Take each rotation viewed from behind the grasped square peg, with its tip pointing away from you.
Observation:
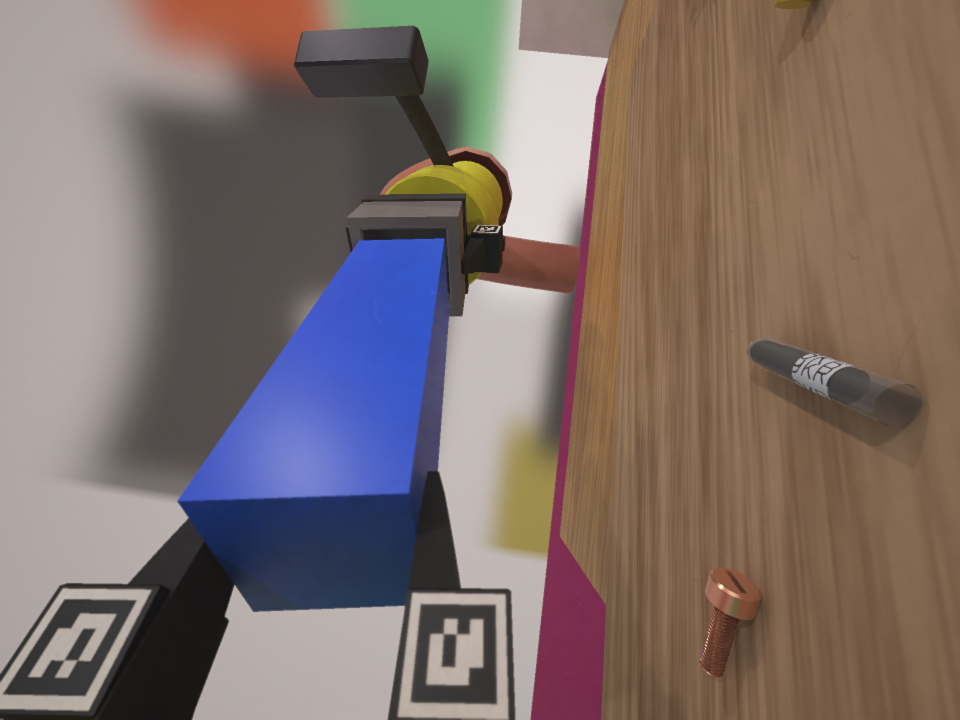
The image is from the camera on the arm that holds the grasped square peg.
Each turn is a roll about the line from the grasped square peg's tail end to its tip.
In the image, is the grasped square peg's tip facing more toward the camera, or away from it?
away
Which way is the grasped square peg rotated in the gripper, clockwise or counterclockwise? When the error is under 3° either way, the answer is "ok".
ok
